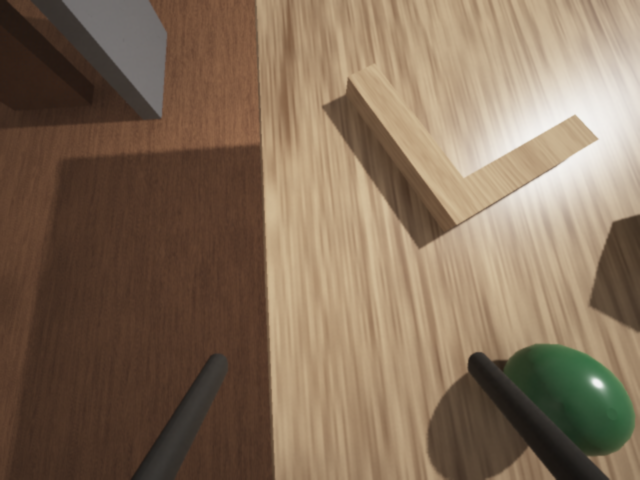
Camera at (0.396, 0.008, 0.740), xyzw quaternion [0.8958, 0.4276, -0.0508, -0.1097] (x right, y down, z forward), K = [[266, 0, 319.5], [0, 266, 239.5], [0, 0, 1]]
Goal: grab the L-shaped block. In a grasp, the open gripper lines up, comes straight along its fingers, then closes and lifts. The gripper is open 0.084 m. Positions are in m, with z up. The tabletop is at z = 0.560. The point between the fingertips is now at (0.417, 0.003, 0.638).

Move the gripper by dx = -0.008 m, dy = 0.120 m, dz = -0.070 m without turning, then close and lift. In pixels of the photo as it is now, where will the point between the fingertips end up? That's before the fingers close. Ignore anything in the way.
(462, 212)

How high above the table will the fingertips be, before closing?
0.008 m

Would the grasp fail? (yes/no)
yes

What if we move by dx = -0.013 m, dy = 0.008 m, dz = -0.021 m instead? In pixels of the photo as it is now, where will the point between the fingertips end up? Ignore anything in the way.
(337, 316)

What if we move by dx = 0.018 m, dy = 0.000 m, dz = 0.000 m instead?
(380, 404)
